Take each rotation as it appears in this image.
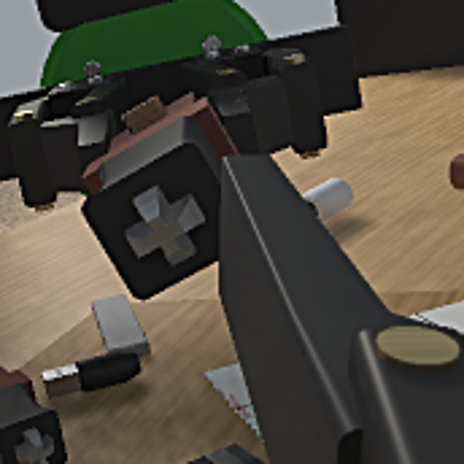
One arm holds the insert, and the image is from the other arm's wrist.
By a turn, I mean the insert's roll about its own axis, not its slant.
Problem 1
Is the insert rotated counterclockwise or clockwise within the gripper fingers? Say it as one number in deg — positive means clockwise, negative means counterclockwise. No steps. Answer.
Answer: -19.1
